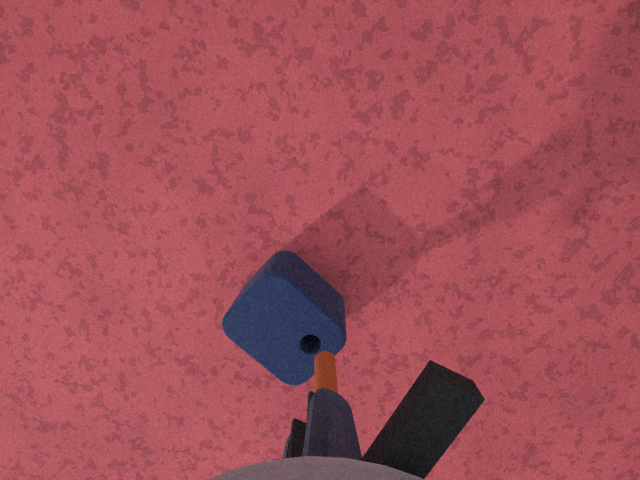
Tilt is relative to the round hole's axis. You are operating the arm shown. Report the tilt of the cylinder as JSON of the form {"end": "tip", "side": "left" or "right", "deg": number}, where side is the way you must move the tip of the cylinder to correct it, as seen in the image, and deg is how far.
{"end": "tip", "side": "right", "deg": 5}

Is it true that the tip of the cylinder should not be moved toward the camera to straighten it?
Yes

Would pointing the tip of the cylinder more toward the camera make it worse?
Yes

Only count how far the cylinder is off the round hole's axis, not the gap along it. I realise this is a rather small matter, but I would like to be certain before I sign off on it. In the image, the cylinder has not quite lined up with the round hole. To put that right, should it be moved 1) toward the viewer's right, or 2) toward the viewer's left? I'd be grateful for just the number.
2

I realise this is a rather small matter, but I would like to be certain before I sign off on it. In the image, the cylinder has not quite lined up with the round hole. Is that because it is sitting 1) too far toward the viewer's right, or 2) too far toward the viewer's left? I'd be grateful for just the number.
1

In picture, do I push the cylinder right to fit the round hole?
No
